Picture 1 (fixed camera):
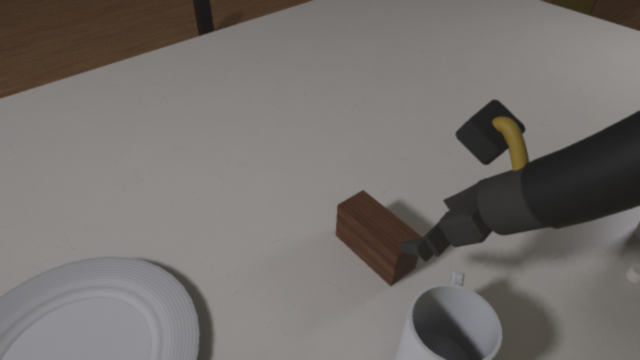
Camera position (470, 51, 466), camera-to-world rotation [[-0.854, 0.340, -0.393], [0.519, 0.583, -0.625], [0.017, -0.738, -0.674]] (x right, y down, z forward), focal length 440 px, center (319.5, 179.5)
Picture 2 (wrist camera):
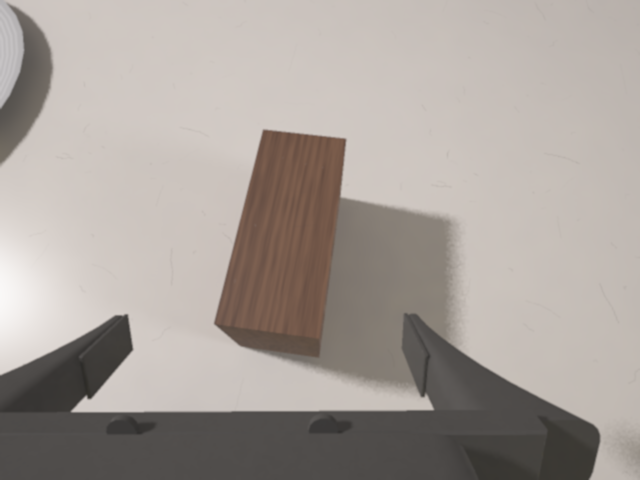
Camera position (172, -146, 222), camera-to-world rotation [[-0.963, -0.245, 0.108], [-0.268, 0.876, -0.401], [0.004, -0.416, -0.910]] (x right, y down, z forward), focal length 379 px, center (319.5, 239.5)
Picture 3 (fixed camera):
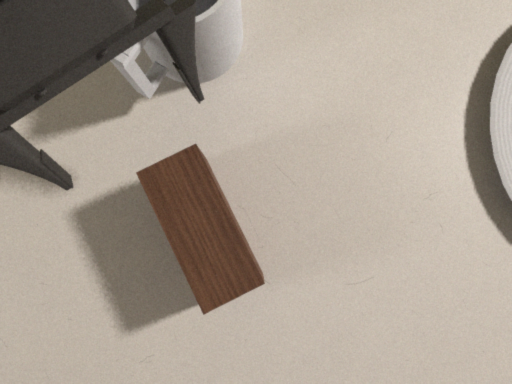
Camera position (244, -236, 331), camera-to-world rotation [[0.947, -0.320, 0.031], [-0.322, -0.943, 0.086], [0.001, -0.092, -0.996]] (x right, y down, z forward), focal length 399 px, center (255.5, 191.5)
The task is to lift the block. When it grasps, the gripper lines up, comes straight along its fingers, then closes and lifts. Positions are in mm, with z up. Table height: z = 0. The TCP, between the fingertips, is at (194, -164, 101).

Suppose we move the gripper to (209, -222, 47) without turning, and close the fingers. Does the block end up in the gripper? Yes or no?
Yes

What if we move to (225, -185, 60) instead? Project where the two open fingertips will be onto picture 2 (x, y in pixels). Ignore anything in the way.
(131, 286) and (324, 285)

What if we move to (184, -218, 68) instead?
(239, 235) and (430, 234)
